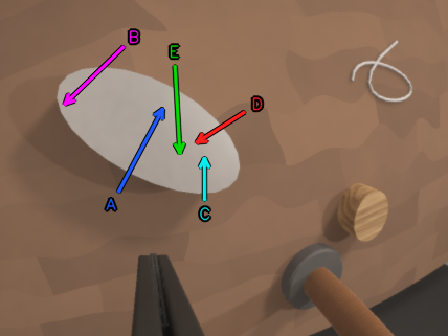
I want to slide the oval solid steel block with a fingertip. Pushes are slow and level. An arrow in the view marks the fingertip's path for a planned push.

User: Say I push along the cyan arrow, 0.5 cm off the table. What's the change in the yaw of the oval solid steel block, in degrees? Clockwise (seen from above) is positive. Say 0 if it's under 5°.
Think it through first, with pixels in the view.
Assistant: The push goes from (204, 199) to (204, 158).
In the view, it goes mostly up.
The center of mass is at (150, 129).
The push's line passes right of the center of mass.
Pushing up, right of the center of mass, turns it counterclockwise.
Answer: -12
